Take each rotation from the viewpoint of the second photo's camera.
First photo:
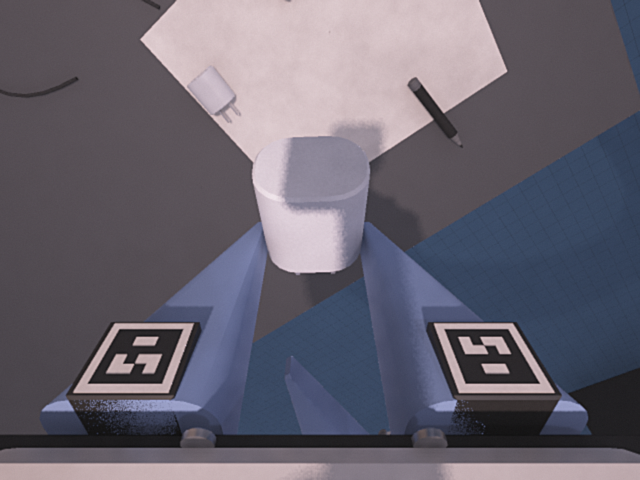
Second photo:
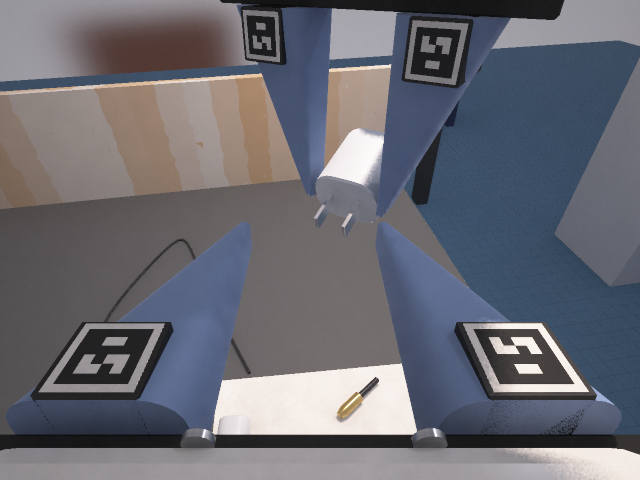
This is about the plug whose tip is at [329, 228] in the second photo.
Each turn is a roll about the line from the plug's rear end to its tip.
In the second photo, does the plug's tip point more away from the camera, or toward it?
toward

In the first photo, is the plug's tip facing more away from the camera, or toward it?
away
